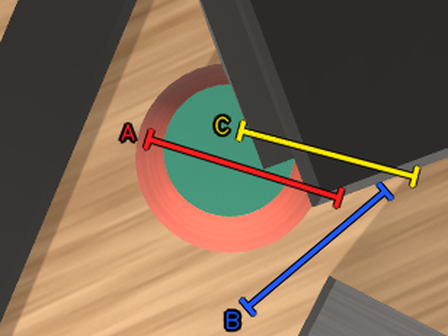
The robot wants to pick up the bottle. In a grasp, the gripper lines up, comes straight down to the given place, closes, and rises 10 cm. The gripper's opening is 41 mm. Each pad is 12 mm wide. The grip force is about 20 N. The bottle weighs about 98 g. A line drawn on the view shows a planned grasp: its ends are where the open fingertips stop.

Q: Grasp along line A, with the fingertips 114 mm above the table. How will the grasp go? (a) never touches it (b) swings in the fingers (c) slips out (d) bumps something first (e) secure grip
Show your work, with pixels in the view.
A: Open fingertips: (148, 139) and (338, 197)
Way in: clear.
Between the pads: nothing. They close 8 mm short of it.
Answer: a
